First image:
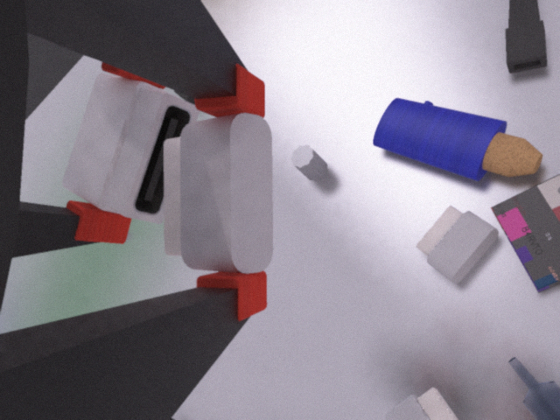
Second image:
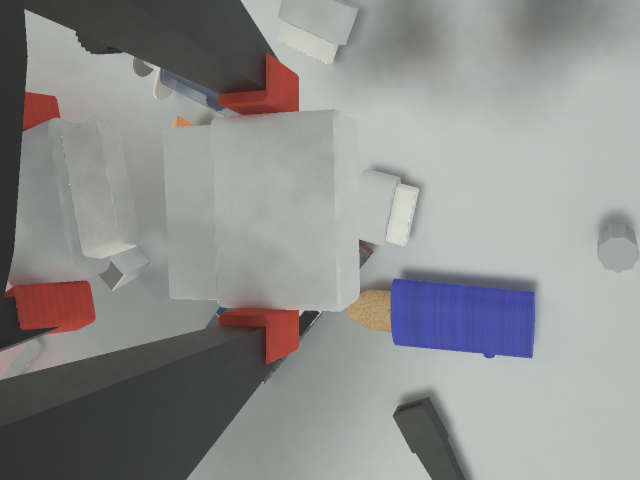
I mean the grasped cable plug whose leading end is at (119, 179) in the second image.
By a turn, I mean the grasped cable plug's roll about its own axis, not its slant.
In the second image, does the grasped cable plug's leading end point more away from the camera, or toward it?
toward
